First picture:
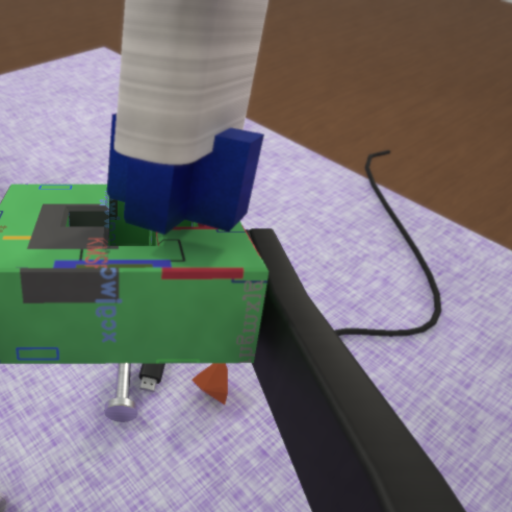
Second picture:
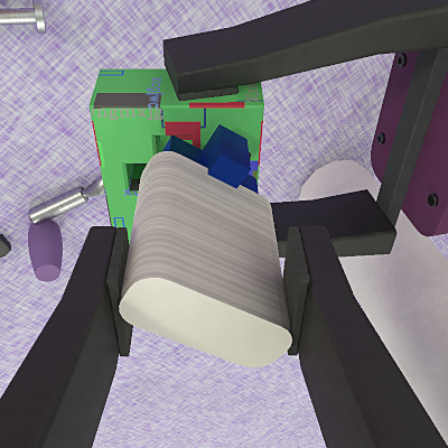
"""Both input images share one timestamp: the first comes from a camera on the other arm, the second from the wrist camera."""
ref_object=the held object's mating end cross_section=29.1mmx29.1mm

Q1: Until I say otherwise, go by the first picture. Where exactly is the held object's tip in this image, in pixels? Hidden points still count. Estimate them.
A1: (174, 208)
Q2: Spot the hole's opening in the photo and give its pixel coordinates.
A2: (131, 215)
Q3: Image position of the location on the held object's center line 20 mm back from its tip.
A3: (187, 113)
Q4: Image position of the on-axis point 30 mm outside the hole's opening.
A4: (133, 83)
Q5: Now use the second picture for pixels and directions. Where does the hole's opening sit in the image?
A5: (175, 179)
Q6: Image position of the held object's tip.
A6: (207, 167)
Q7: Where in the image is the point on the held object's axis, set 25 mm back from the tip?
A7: (207, 217)
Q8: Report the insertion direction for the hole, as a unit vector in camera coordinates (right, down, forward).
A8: [0.00, -0.72, 0.70]
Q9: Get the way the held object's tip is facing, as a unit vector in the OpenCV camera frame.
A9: [-0.01, -0.66, 0.75]
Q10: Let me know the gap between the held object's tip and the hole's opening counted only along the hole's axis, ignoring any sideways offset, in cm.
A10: 0.60 cm
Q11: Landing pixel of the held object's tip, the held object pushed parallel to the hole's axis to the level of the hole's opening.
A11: (207, 156)
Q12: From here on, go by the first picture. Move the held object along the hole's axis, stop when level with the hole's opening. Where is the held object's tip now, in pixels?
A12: (172, 233)
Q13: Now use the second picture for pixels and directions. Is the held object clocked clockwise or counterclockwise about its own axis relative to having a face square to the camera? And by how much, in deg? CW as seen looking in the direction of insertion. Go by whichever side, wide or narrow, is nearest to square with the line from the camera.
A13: Clockwise, 31°
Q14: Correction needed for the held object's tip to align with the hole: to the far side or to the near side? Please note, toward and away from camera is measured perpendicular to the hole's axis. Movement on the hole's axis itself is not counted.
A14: Far side
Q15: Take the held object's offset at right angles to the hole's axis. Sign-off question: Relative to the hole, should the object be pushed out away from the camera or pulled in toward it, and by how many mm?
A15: Out away from the camera, 9.4 mm
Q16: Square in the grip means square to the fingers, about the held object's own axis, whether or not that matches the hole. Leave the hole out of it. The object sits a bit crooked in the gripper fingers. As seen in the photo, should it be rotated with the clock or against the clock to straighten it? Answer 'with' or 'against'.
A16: against
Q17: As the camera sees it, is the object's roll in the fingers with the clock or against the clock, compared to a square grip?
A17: with the clock
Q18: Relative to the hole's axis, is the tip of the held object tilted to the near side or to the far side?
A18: Far side
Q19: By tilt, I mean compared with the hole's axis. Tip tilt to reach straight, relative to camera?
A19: 4° toward the camera.
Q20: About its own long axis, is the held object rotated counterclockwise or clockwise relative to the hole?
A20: Clockwise
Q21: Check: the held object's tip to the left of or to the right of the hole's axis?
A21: Right
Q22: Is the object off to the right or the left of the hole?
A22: It's off to the right.
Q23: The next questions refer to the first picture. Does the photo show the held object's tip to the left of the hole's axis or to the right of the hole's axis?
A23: Right
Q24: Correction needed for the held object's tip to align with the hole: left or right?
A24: Left
